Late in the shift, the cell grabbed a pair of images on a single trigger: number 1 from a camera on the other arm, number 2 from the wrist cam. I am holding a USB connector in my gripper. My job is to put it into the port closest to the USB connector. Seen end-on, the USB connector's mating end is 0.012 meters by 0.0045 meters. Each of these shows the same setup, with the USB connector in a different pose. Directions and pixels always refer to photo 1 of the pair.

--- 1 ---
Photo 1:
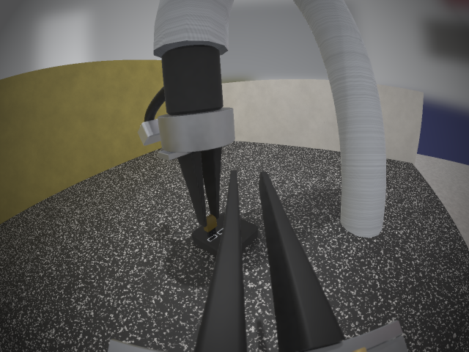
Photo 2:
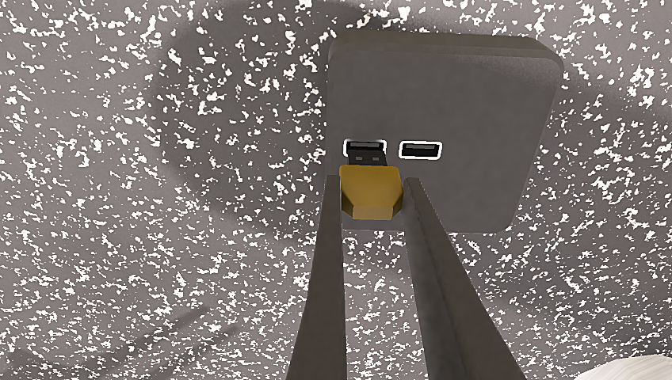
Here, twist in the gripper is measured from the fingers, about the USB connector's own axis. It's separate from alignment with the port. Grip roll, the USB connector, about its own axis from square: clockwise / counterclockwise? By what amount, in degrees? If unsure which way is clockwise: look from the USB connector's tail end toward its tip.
0 deg
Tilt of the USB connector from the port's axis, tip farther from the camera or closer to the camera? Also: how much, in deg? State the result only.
0 deg

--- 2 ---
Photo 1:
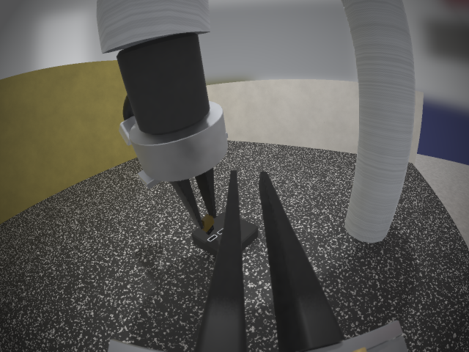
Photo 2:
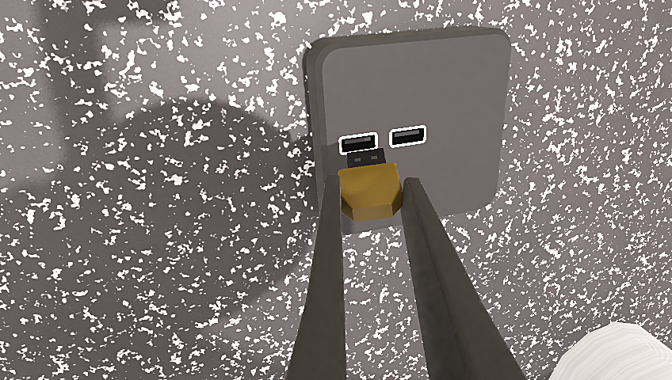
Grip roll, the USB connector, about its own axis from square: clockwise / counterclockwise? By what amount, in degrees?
counterclockwise, 11 deg
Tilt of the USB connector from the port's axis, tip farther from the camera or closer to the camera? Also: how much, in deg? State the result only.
farther, 17 deg

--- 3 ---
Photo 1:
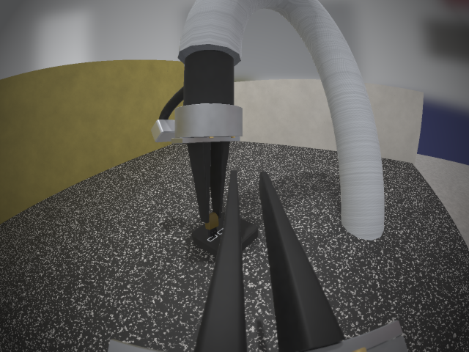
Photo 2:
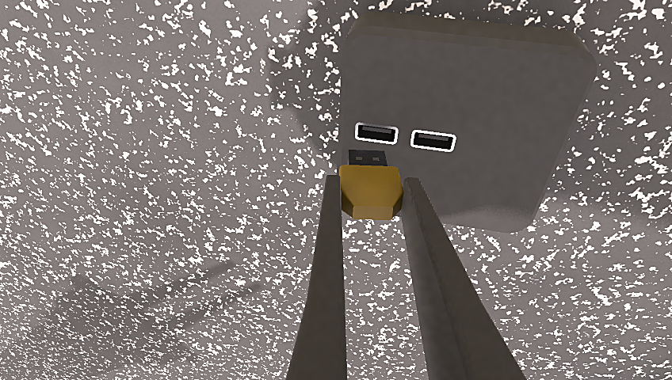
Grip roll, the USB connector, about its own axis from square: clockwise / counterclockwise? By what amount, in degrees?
0 deg
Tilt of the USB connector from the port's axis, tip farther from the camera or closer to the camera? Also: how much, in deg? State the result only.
closer, 11 deg
